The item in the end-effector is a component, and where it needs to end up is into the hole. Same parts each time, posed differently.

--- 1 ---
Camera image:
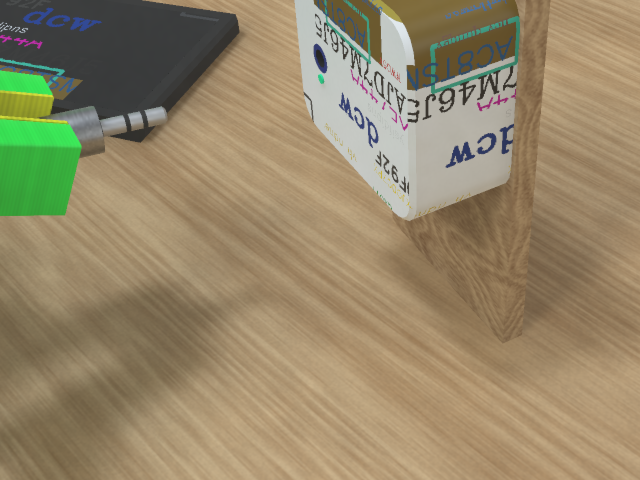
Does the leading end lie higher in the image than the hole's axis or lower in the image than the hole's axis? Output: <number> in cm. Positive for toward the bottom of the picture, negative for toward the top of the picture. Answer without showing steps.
+0.09

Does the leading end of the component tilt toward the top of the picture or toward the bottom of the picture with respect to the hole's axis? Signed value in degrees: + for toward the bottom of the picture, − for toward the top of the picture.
+6

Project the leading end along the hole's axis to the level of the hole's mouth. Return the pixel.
(297, 70)

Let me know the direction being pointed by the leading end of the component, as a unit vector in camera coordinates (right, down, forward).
[0.92, -0.25, 0.29]

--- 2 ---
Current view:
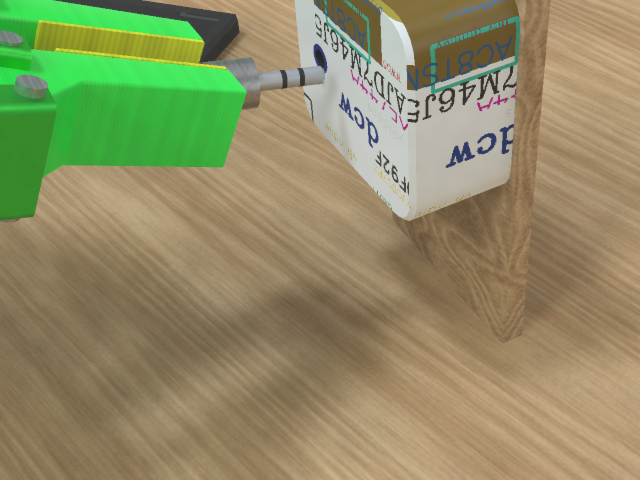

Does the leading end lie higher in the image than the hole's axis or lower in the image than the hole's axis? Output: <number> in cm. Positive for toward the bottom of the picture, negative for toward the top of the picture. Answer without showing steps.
+0.31

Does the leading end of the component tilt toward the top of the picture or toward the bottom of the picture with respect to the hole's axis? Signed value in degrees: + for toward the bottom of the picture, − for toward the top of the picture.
+11

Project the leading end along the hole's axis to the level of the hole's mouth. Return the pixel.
(335, 70)

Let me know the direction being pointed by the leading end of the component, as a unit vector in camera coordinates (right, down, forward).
[0.95, -0.16, 0.28]

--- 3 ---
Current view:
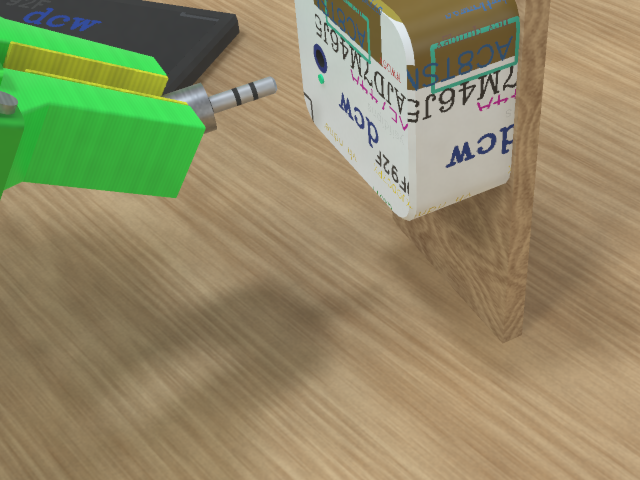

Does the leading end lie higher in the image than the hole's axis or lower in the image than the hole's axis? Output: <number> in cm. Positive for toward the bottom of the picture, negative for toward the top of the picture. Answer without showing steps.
+0.19

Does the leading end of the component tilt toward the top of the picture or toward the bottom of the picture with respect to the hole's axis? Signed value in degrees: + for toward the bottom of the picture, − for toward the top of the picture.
0

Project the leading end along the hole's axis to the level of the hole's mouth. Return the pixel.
(321, 68)

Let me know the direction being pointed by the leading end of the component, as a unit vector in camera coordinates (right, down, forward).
[0.92, -0.34, 0.17]

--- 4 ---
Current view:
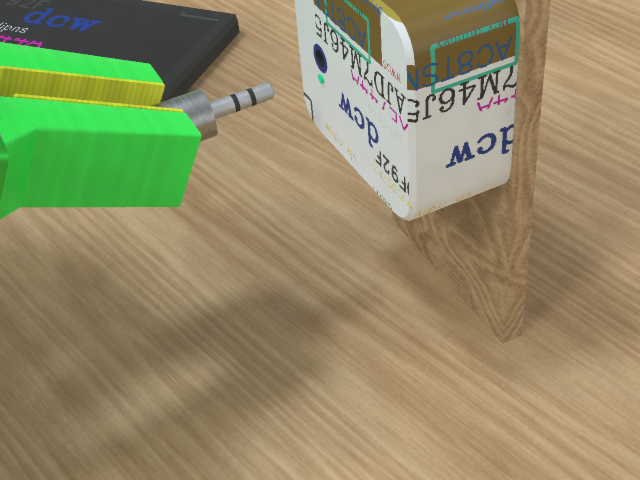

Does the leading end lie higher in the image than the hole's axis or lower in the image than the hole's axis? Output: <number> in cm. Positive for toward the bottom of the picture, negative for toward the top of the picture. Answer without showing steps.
+0.28

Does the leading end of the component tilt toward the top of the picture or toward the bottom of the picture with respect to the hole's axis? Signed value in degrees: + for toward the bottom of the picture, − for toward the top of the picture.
-1

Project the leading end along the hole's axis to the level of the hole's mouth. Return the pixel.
(321, 73)

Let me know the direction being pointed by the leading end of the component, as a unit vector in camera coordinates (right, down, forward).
[0.89, -0.36, 0.28]

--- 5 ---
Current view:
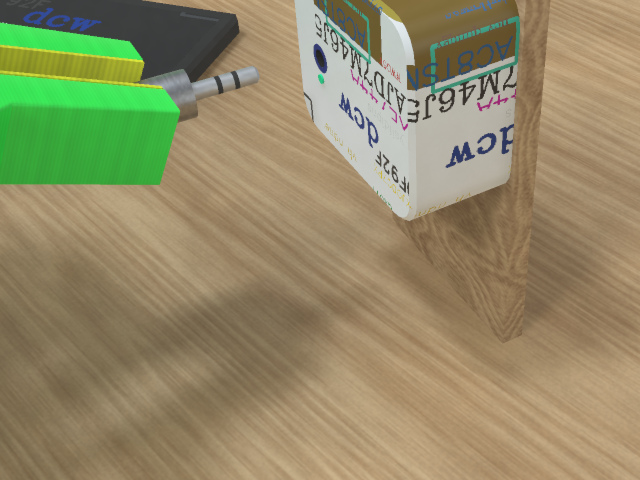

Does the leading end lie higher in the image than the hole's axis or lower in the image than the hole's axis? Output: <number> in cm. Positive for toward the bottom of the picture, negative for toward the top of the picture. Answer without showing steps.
-0.10

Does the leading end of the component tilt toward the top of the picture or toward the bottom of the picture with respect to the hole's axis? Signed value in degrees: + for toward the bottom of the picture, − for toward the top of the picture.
+2

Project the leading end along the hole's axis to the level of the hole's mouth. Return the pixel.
(317, 54)

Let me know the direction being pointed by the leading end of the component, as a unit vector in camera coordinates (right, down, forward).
[0.92, -0.31, 0.25]

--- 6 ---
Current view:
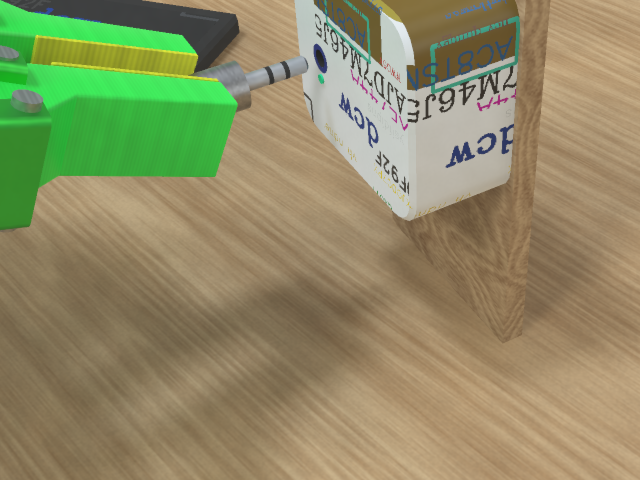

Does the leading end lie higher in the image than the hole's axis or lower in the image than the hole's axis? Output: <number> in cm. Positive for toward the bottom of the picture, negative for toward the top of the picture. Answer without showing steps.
0.00

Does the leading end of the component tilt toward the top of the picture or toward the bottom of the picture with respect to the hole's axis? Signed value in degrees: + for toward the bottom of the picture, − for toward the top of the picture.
0

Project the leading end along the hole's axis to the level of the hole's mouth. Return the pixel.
(320, 58)

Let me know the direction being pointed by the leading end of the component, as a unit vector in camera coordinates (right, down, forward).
[0.89, -0.34, 0.29]
